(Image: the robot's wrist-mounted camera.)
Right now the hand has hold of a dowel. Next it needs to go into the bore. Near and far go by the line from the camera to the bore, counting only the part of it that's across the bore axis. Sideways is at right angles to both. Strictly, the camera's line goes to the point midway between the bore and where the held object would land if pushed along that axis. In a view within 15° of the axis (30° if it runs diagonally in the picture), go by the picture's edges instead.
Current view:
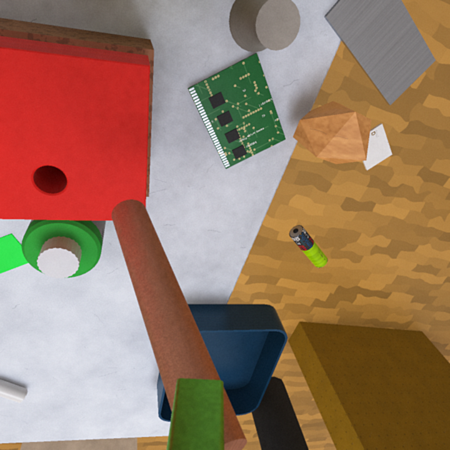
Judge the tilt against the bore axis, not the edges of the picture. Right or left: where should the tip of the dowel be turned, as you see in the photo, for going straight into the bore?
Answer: right

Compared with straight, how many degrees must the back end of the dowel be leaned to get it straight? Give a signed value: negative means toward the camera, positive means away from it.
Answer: -3°

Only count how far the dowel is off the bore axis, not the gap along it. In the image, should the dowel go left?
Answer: Yes

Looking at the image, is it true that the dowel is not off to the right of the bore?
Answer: No

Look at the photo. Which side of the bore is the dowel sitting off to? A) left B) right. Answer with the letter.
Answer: B
